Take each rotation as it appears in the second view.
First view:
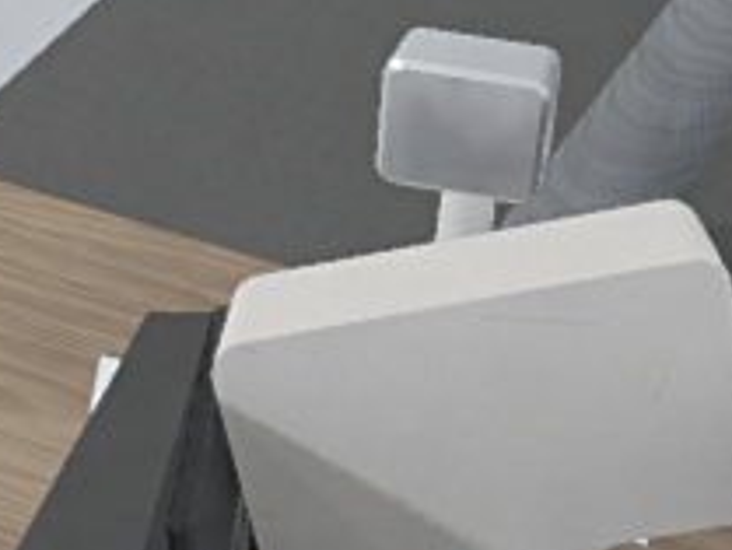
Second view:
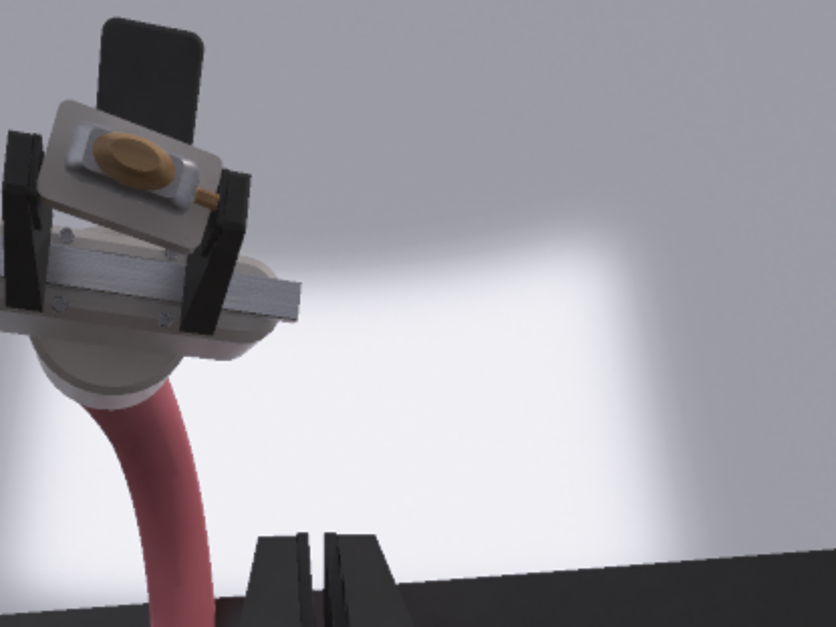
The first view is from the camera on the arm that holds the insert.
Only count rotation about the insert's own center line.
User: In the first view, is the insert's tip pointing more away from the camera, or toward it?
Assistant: away
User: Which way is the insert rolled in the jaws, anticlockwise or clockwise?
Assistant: clockwise
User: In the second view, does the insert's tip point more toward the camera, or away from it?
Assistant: toward
